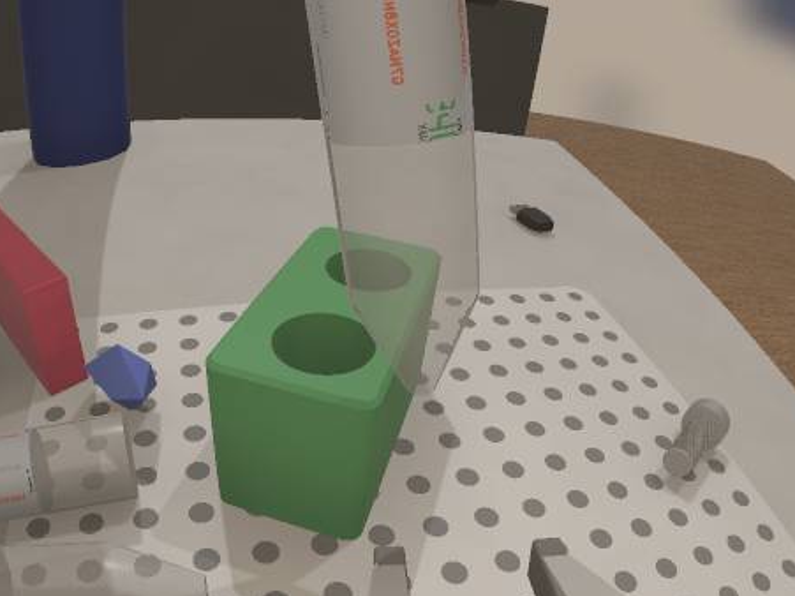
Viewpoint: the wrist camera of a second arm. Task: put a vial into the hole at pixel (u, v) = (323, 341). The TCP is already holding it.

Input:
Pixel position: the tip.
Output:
(421, 386)
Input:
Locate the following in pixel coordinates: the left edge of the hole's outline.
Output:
(272, 336)
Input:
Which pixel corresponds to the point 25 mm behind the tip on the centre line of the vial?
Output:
(413, 284)
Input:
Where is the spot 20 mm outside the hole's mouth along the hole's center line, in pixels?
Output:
(328, 274)
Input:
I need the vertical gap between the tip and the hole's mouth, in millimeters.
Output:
8.8
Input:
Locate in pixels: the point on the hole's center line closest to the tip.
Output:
(325, 313)
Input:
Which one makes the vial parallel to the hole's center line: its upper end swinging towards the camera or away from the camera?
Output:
Towards
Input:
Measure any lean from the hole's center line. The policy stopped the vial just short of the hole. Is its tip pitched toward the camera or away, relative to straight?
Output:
Its tip is pitched toward the camera.
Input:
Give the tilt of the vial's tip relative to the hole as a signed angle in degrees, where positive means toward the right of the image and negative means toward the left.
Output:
+11.9°
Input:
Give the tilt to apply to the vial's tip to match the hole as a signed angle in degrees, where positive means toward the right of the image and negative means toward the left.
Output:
-11.9°
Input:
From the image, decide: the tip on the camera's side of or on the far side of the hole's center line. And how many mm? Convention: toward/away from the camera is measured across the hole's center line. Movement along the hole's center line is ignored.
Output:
24.1 mm to the camera's side
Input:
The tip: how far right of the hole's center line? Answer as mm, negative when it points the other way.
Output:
24.1
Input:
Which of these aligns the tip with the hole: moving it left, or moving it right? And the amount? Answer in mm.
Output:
24.1 mm left
